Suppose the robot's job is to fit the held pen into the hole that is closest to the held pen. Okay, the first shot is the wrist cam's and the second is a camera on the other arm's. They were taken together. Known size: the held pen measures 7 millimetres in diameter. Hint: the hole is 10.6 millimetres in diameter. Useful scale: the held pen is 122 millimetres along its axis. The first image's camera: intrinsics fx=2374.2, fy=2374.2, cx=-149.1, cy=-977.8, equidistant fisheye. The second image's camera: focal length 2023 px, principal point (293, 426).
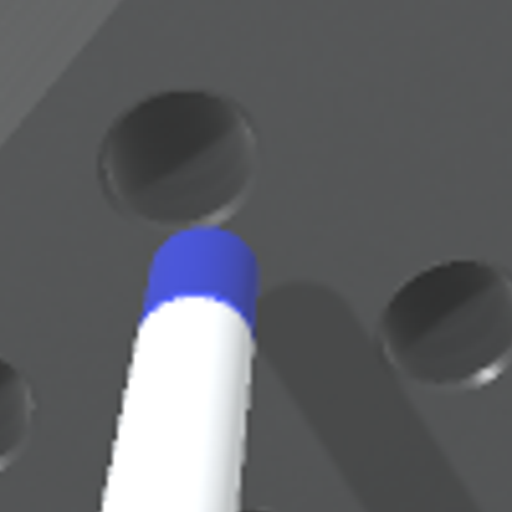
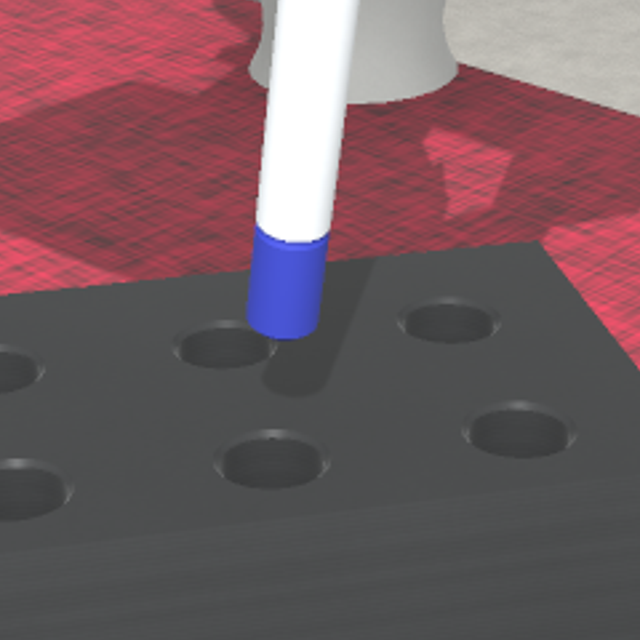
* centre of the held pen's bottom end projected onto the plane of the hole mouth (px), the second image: (283, 453)
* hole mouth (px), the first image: (181, 161)
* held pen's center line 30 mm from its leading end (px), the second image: (313, 51)
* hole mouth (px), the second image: (272, 458)
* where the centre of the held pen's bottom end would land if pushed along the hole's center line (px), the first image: (178, 180)
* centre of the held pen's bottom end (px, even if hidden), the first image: (205, 269)

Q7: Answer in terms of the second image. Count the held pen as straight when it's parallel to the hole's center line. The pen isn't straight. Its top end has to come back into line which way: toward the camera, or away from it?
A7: away

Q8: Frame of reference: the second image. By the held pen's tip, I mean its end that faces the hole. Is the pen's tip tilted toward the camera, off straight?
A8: No.

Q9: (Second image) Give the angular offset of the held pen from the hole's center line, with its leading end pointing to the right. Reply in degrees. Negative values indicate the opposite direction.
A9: -6

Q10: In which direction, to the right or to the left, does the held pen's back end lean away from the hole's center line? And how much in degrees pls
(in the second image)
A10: right, 6°
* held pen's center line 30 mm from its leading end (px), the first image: (173, 485)
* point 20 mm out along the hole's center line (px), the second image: (268, 277)
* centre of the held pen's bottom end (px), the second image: (281, 325)

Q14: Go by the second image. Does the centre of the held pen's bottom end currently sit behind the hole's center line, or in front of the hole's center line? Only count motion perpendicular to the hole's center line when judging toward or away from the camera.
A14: behind
